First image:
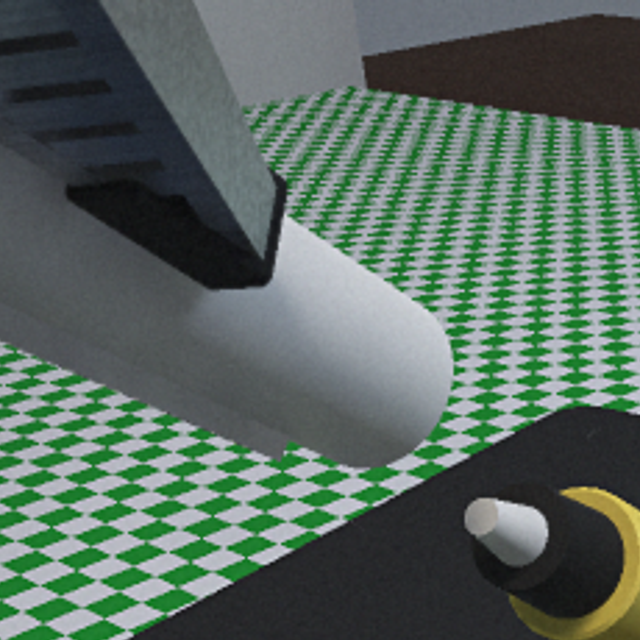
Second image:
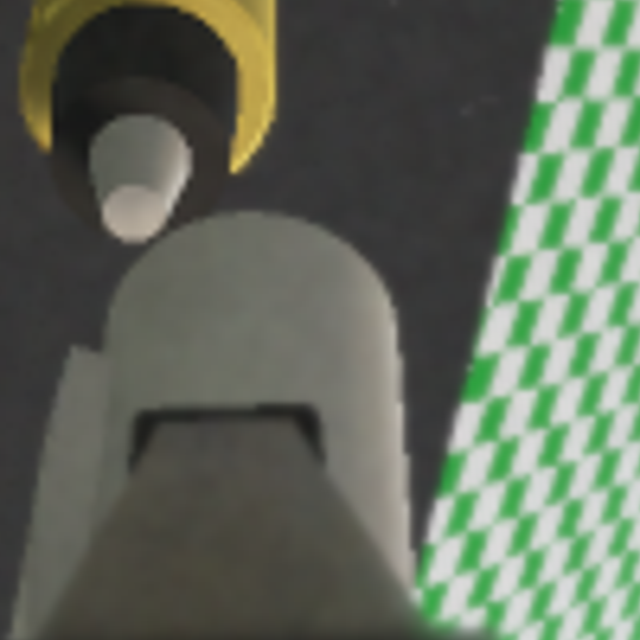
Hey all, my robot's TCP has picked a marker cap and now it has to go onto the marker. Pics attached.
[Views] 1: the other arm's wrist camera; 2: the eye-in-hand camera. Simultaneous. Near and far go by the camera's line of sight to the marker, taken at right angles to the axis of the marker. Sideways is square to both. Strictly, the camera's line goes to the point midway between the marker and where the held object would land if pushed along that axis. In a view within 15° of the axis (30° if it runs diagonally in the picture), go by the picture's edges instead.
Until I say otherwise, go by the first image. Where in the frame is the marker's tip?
(481, 516)

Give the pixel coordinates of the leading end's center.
(378, 383)

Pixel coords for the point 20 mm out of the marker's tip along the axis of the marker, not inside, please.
(375, 462)

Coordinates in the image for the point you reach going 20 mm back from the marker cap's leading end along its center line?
(243, 308)

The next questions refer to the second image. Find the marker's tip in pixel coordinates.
(133, 213)

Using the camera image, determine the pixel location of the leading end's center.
(251, 339)

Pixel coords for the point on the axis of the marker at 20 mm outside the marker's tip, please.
(119, 355)

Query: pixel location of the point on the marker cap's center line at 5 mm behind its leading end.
(249, 379)

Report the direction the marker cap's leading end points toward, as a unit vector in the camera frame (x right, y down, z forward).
[0.02, -0.32, 0.95]

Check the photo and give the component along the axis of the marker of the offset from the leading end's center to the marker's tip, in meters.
0.0200 m

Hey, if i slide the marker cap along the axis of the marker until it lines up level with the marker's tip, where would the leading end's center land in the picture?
(252, 198)

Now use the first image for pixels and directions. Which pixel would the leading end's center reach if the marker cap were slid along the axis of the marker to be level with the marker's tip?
(483, 445)

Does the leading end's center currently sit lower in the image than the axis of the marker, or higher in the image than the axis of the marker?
higher

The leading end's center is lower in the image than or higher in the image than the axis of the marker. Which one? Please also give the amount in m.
higher, 0.0071 m

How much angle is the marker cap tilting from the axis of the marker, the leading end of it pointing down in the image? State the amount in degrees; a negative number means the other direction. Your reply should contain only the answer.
-1

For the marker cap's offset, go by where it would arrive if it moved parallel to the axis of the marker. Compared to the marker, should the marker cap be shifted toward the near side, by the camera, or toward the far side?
Toward the near side, 4.3 mm.

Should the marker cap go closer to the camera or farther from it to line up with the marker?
Closer

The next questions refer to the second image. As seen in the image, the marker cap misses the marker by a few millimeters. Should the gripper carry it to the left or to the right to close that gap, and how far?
To the left, 8.1 mm

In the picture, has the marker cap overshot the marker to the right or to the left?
It has overshot to the right.

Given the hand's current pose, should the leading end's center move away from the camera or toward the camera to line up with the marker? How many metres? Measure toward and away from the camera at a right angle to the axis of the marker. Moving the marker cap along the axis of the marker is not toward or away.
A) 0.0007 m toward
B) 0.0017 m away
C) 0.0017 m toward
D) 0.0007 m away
B

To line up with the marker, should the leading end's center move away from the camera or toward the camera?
away
